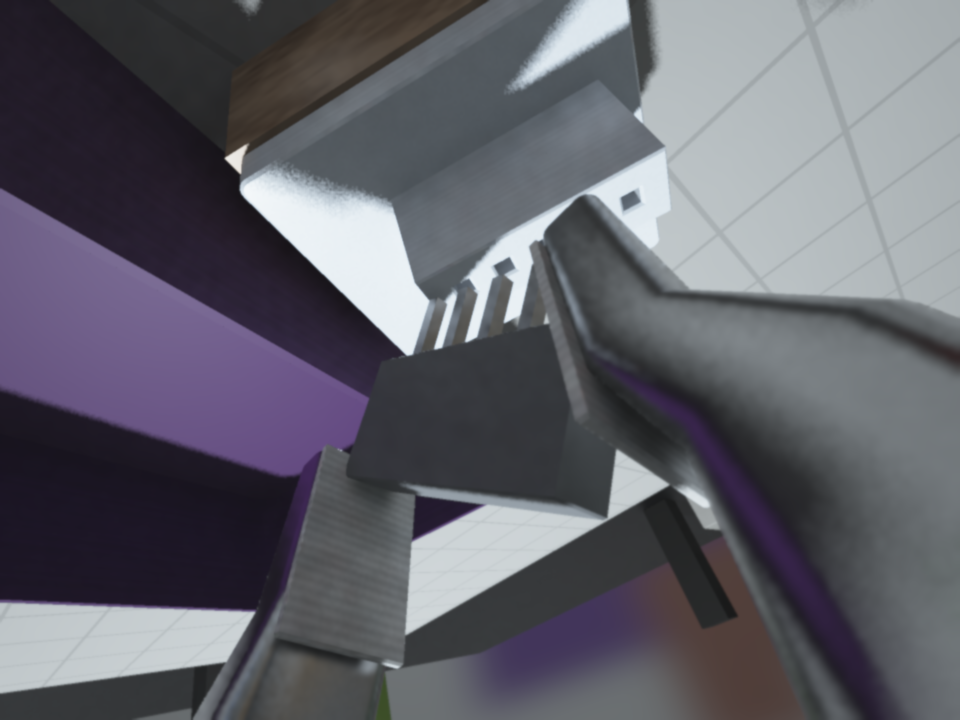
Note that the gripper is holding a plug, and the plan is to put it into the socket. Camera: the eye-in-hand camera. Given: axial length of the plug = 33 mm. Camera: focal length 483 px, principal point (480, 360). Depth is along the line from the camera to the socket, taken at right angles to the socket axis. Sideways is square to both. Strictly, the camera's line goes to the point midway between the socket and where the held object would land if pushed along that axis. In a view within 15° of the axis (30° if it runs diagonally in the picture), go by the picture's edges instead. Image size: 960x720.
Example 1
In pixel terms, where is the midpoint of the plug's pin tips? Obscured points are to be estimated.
(503, 280)

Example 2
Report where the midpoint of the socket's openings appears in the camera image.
(546, 246)

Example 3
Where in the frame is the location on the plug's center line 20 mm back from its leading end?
(472, 402)

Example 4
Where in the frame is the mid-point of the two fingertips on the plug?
(460, 388)

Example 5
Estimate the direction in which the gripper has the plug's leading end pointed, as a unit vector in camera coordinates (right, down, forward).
[0.23, -0.90, 0.37]

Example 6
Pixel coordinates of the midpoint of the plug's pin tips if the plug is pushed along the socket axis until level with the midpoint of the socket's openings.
(486, 242)

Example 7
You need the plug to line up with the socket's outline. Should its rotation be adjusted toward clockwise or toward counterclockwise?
It should be adjusted toward clockwise.

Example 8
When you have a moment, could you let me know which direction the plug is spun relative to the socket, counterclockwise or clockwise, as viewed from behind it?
Counterclockwise

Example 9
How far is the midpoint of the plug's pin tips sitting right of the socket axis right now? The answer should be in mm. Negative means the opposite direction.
-8.6

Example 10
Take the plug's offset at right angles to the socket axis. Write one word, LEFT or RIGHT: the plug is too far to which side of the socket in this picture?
LEFT

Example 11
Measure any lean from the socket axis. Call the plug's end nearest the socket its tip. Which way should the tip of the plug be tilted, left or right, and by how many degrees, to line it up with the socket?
Left, 33 degrees

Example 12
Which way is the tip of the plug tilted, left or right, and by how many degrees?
Right, 33 degrees

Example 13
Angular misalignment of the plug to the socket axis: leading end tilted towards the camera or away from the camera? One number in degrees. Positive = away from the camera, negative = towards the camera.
-3

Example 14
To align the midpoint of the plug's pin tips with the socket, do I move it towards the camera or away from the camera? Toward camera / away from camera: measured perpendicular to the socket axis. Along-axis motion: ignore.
Away

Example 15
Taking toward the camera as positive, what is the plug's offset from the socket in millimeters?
7.5 mm
